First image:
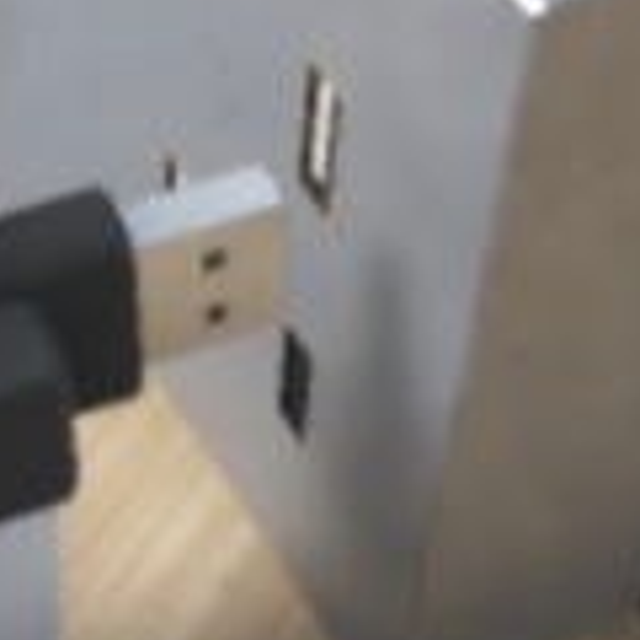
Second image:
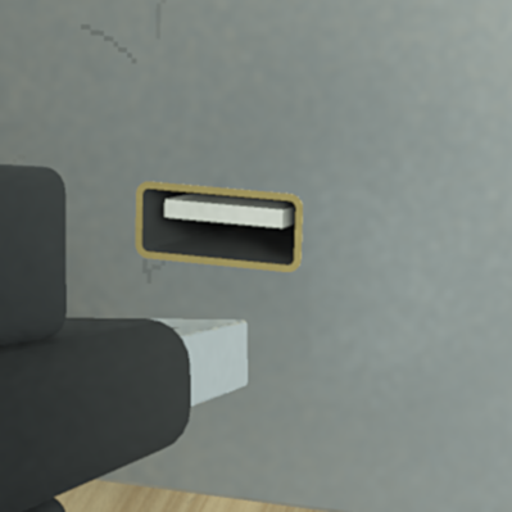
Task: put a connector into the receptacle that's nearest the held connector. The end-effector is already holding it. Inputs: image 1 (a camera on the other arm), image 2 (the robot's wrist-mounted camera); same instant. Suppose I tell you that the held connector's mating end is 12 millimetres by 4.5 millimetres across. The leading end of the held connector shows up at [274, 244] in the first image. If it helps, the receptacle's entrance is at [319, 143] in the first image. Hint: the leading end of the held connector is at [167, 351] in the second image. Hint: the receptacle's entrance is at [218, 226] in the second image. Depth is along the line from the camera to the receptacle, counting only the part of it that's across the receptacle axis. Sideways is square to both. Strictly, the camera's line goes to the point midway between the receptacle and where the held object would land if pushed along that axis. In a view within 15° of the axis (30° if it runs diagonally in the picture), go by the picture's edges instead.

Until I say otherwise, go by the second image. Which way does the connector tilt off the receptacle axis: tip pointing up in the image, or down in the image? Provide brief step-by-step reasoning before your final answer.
Tip at [167, 351]
10 mm back along its center line: [77, 375]
If it were straight, that would be at [79, 394]
The difference has a component of 18.6 px up in the image
At about 16.86 px/mm, that's 18.6 / 16.86 = 1.1 mm
Its rear end leans asin(1.1 / 10) = 6° that way, so its tip points down in the image
Answer: down
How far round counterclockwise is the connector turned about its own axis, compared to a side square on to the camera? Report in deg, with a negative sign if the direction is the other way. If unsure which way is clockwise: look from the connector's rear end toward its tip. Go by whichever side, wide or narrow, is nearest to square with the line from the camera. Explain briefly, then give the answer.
Across its tip, its midline runs from [167, 318] to [167, 383]
Square to the camera, that would run from [159, 319] to [175, 382]
So it's rolled about 15° clockwise
Answer: -15
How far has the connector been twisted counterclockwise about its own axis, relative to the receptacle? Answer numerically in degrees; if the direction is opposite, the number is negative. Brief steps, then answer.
Across its tip, its midline runs from [167, 318] to [167, 383]
Matched to the receptacle, that would run from [170, 318] to [164, 383]
So it's rolled about 5° counterclockwise
Answer: 5
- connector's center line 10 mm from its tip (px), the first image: [149, 284]
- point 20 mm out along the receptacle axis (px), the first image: [87, 237]
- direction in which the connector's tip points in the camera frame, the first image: [0.93, -0.34, 0.16]
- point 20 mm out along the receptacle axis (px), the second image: [51, 274]
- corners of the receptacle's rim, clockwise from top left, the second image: [142, 187], [296, 201], [294, 266], [141, 251]
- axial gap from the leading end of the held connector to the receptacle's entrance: 8.3 mm
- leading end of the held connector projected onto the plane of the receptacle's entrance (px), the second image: [223, 323]
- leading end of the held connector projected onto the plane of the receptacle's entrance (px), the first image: [370, 204]
